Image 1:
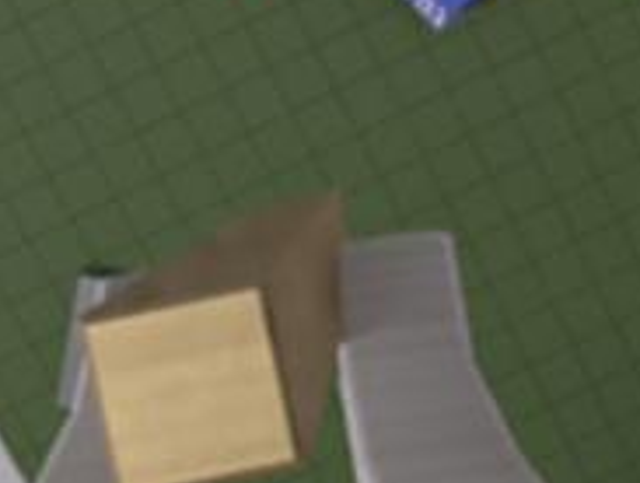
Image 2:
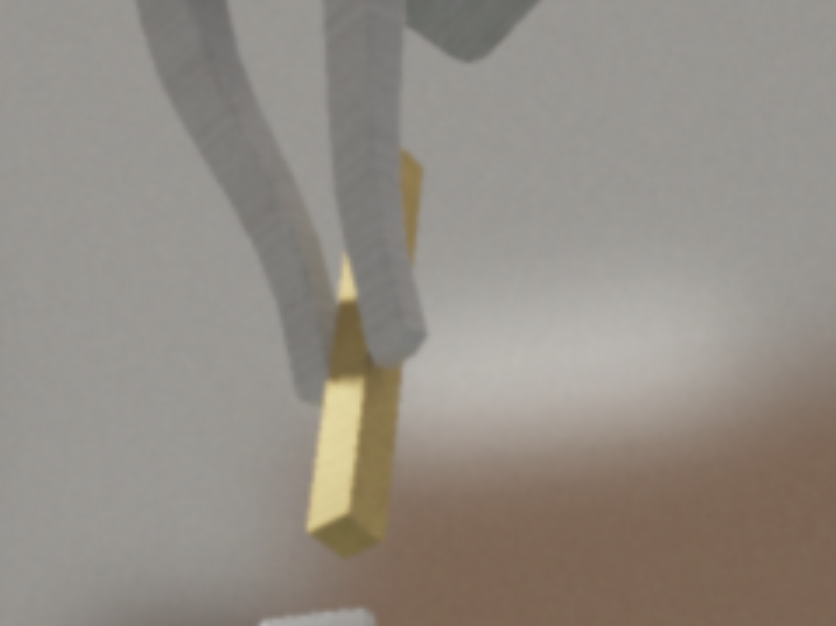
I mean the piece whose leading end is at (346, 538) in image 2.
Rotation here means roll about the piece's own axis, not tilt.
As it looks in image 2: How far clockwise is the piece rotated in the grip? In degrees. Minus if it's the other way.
+4
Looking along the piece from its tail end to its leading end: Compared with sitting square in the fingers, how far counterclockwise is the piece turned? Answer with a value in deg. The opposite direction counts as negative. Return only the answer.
+4
